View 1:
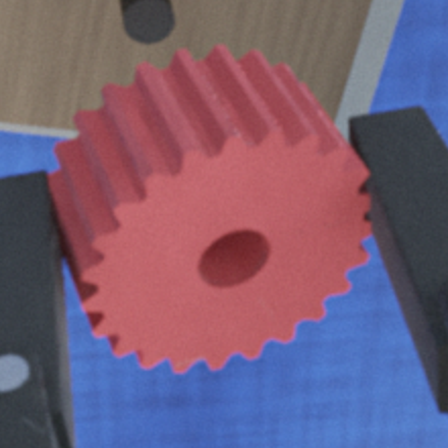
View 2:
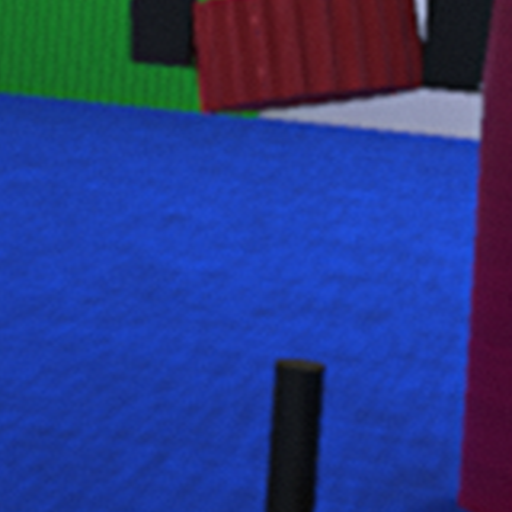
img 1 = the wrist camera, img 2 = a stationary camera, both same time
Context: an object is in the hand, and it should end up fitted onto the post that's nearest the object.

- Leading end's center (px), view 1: [185, 167]
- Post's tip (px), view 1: [149, 21]
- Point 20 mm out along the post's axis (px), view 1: [161, 82]
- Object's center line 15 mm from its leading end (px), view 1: [225, 242]
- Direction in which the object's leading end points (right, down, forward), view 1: [-0.30, -0.54, 0.79]
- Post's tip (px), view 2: [300, 363]
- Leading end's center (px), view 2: [314, 100]
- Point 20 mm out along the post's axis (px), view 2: [308, 244]
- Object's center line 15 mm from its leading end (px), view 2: [303, 12]
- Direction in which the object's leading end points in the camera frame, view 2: [0.10, 0.97, -0.21]
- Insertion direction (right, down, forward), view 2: [-0.08, 1.00, -0.05]
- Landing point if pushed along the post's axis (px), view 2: [295, 364]
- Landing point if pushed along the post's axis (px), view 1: [152, 15]

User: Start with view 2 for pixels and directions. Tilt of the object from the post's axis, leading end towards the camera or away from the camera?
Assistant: Towards

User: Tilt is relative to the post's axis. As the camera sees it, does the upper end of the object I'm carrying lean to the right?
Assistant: No

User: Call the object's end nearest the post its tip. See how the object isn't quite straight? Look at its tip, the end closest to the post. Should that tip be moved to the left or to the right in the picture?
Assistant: Left

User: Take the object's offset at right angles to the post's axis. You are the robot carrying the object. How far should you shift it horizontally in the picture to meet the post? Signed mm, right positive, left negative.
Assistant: +1 mm

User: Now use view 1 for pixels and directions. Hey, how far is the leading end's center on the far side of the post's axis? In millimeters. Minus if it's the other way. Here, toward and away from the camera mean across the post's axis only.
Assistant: -1
